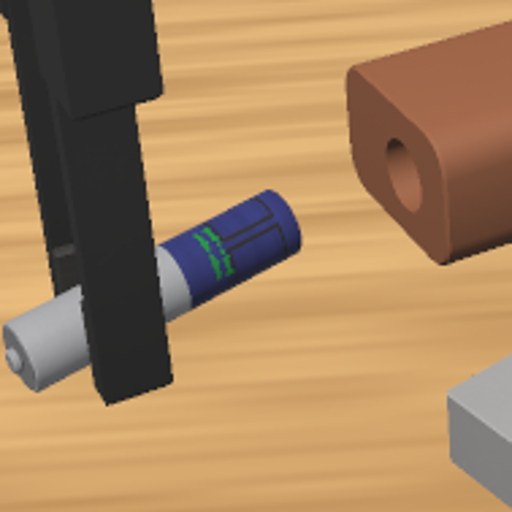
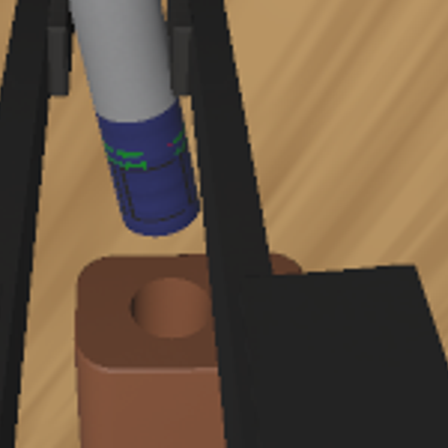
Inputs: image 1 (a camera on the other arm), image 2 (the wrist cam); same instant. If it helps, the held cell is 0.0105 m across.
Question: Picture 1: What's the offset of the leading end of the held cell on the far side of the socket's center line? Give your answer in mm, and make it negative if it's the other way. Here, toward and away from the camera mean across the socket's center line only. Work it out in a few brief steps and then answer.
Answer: Picture 1: tip at [283, 220], socket at [403, 175]
Picture 2: tip at [161, 212], socket at [171, 307]
Let g be the gap along the axis, d the offset away from picture 1's camera, and s the offset downward in picture 1
s ≈ 1.1 mm
In picture 1 it looks 19.1 mm out along the axis: 0.93 g + 0.36 d = 19.1
In picture 2 it looks -2.0 mm across the axis (right is positive): 0.78 d - 0.63 s = -2.0
Solving: g = 21.2 mm, d = -1.7 mm
Answer: -1.7

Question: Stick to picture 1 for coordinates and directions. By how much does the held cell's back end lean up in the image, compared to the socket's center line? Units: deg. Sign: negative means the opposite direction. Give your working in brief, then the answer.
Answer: Tip at [283, 220]
30 mm back along its center line: [108, 312]
If it were straight, that would be at [90, 281]
The difference has a component of 34.1 px down in the image
At about 7.14 px/mm, that's 34.1 / 7.14 = 4.8 mm
Its back end leans asin(4.8 / 30) = 9° that way, so its tip points up in the image
Answer: -9

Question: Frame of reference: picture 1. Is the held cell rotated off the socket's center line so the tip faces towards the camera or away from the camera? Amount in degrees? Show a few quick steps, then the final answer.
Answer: If it were straight, the held cell would be seen about 73° from end-on
It's seen about 67° from end-on
Its back end leans 73 - 67 = 6° towards the camera, so its tip points away from the camera
Answer: away, 6°

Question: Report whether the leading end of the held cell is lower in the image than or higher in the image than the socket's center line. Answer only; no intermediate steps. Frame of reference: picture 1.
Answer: lower

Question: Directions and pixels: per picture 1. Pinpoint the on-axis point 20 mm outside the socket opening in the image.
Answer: [285, 212]

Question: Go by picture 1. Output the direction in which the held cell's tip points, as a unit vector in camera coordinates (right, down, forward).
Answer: [0.80, -0.35, 0.48]

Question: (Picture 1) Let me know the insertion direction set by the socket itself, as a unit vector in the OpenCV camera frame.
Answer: [0.90, -0.23, 0.36]

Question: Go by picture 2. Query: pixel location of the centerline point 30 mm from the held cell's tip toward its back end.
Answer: [120, 25]

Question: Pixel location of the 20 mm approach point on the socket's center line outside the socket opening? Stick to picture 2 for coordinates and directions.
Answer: [176, 217]

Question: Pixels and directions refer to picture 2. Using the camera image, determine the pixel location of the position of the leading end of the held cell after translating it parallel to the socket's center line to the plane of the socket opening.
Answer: [157, 307]

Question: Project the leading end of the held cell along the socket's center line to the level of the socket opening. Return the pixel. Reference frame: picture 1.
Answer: [409, 180]
